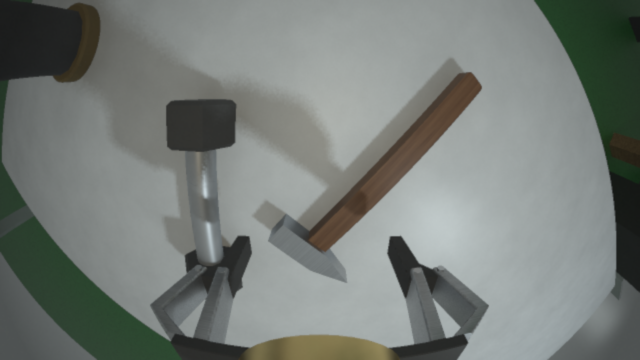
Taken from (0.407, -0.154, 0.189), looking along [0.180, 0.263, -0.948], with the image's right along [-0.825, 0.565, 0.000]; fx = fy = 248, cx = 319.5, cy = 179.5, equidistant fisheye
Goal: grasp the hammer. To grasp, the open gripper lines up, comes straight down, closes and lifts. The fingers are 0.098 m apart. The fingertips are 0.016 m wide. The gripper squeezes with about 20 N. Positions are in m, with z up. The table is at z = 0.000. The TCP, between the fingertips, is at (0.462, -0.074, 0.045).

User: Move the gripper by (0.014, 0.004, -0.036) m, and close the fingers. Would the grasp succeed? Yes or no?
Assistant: Yes

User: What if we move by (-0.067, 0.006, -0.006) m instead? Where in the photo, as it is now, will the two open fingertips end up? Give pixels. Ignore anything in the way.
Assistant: (333, 199) and (463, 197)
